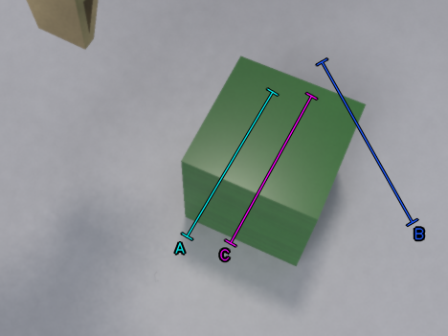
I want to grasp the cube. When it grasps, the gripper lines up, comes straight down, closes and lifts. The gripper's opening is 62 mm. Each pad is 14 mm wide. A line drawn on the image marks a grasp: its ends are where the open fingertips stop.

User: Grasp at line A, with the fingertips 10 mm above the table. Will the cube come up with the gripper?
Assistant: Yes
